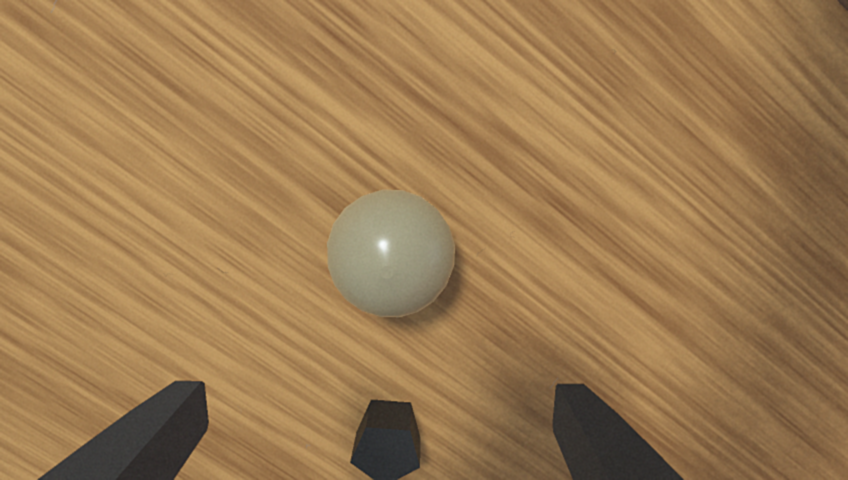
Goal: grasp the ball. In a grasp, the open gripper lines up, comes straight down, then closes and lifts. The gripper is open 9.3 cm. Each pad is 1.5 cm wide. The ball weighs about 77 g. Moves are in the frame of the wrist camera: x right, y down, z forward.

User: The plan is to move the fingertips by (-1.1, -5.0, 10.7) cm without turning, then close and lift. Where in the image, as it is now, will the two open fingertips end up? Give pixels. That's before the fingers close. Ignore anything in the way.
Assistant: (282, 226) and (472, 228)

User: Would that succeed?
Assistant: Yes.
